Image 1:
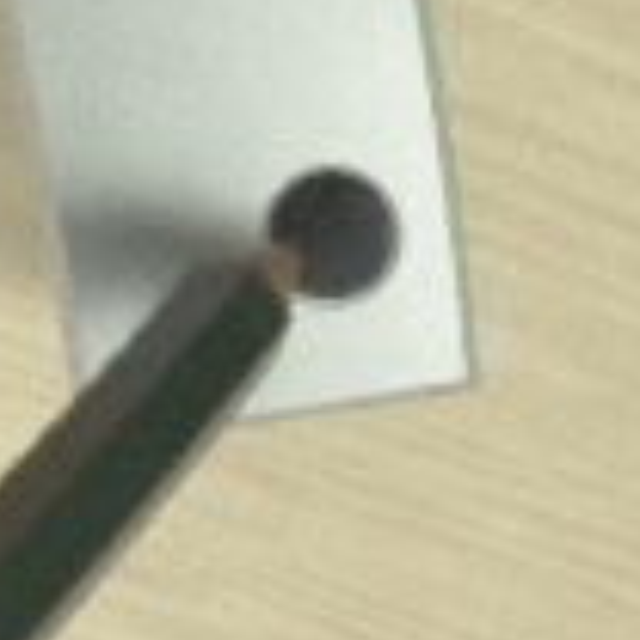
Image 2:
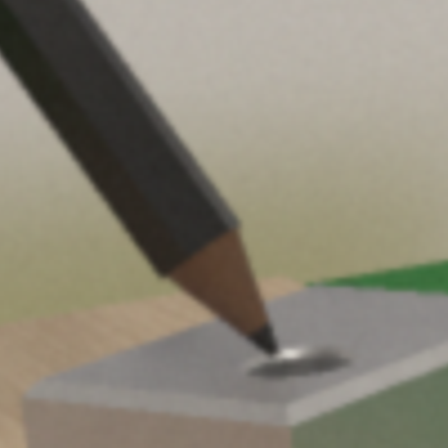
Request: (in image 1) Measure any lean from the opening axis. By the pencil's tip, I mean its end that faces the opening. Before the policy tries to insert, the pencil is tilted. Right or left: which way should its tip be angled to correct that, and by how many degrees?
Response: Left, 26 degrees
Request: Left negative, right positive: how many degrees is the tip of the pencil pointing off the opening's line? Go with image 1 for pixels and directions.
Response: 26°
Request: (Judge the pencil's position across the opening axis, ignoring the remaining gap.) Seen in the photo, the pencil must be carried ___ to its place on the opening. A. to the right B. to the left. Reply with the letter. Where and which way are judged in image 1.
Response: A
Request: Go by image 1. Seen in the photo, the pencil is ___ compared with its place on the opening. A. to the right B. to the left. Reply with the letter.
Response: B
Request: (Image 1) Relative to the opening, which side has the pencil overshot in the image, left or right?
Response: Left
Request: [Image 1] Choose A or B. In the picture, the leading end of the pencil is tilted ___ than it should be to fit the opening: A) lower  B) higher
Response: B
